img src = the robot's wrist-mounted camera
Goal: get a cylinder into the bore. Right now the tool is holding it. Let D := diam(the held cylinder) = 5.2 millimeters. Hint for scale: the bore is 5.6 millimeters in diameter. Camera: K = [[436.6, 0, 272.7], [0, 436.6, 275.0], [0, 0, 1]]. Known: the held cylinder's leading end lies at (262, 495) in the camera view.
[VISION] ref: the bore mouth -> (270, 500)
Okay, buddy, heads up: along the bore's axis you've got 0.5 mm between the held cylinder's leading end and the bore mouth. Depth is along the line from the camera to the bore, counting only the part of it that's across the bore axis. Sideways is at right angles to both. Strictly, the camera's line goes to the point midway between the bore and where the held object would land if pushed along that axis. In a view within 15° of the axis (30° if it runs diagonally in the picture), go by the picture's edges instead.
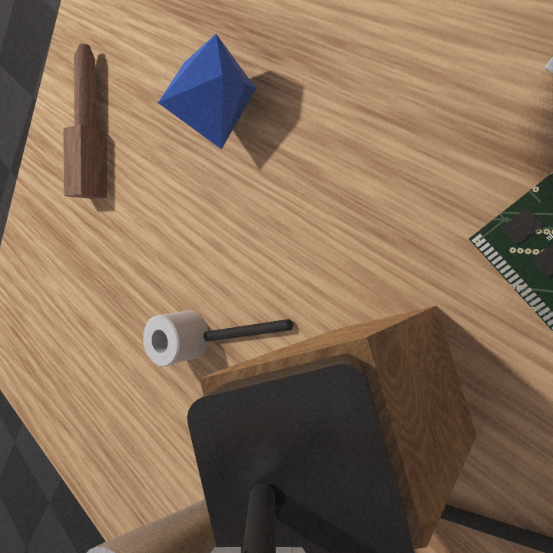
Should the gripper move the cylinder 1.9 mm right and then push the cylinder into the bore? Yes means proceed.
No. Tilt the cylinder's back end 10° left and 5° to the far side, pivoting on its tip. Then make that move, and guide it straight in.

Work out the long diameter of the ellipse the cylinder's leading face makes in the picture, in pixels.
20 px

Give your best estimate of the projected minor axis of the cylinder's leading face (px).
20 px

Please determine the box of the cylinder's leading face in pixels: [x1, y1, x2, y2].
[252, 485, 272, 506]

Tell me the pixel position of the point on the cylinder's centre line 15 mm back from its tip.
(260, 534)

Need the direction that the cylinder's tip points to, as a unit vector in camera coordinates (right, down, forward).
[0.00, 0.07, 1.00]

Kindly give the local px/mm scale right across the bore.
5.0

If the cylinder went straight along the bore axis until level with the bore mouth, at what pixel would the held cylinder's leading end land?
(262, 494)

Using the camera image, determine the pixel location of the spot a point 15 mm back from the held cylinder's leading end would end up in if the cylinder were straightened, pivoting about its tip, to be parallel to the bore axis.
(243, 533)

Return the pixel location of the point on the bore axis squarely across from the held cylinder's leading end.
(270, 501)
